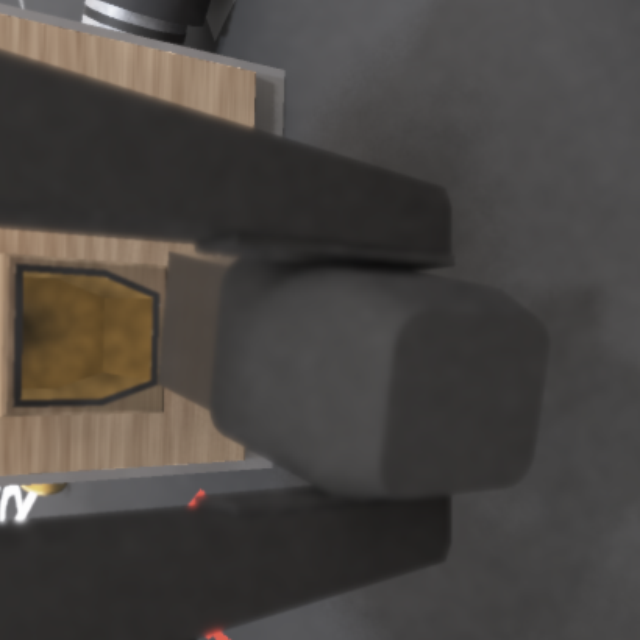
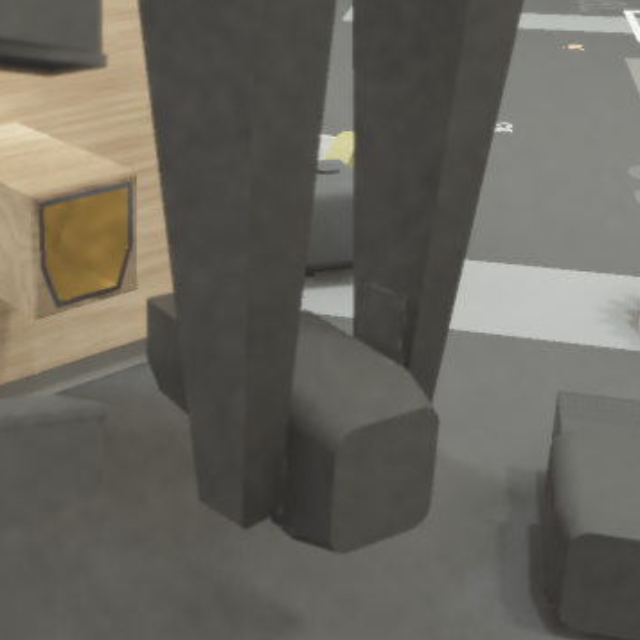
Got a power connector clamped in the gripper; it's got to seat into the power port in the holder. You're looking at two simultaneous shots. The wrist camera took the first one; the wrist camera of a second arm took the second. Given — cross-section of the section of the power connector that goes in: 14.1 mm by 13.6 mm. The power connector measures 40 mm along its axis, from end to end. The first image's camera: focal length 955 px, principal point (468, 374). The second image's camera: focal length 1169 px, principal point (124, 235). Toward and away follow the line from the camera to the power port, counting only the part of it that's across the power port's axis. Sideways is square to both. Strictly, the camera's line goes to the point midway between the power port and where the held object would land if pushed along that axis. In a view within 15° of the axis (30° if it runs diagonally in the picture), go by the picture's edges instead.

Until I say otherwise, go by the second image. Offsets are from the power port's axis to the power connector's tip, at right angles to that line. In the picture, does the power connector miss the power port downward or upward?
It misses downward in the picture.

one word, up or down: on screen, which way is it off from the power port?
down

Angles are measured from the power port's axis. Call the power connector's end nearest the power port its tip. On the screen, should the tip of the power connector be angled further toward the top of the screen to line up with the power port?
No

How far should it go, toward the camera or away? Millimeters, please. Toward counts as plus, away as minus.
+6.4 mm

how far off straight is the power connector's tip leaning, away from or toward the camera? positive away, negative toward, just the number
+6°
